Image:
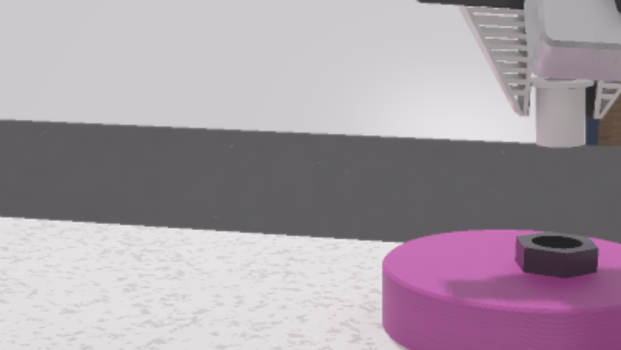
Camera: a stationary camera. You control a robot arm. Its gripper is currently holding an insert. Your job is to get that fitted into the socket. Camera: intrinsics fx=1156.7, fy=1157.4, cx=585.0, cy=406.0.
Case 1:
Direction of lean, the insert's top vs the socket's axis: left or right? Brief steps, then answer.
Lower end at (560, 143)
20 mm back along its center line: (560, 95)
If it were straight, that would be at (563, 95)
The difference has a component of 3.3 px left
At about 2.35 px/mm, that's 3.3 / 2.35 = 1.4 mm
Its top leans asin(1.4 / 20) = 4° that way, so its lower end points right
Answer: left
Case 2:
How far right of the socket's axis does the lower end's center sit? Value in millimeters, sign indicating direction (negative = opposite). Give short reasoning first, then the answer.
Lower end at (560, 143), socket at (557, 242)
Gap along the axis ≈ 42.4 mm
Pushed straight in, it lands at (554, 239)
Its miss has a component of 2.5 px left
Scale that way ≈ 2.25 px/mm
Offset = 2.5 / 2.25 = 1.1 mm
Answer: -1.1
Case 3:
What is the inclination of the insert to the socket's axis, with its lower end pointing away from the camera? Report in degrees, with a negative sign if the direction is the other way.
0
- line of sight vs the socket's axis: 76°
